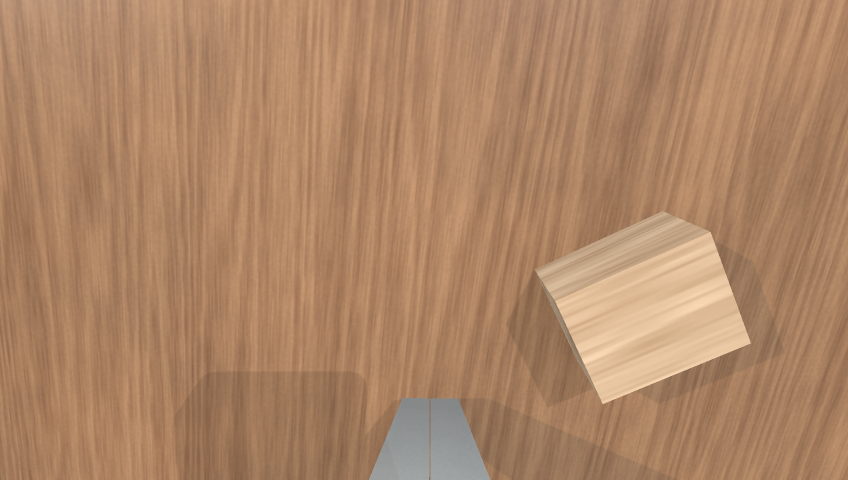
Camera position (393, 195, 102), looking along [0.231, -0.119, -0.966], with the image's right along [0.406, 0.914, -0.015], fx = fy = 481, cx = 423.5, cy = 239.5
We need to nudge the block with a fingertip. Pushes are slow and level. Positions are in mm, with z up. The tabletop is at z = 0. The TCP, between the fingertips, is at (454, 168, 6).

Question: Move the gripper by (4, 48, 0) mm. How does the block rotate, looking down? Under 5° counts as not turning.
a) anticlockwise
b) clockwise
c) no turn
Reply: a

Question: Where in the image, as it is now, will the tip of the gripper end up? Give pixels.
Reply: (638, 348)

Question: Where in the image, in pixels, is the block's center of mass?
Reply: (633, 303)
